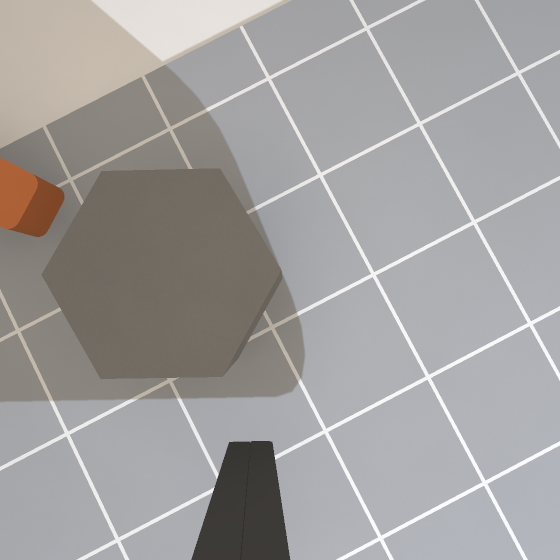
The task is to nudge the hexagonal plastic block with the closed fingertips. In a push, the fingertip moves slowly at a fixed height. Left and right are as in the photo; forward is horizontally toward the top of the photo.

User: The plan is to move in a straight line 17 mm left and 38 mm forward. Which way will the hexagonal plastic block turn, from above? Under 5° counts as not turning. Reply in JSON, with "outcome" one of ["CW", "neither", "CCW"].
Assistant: {"outcome": "neither"}

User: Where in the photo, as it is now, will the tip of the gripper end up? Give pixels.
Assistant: (199, 324)

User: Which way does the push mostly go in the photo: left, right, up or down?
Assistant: up

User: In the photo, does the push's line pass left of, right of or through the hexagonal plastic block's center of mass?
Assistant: Through it
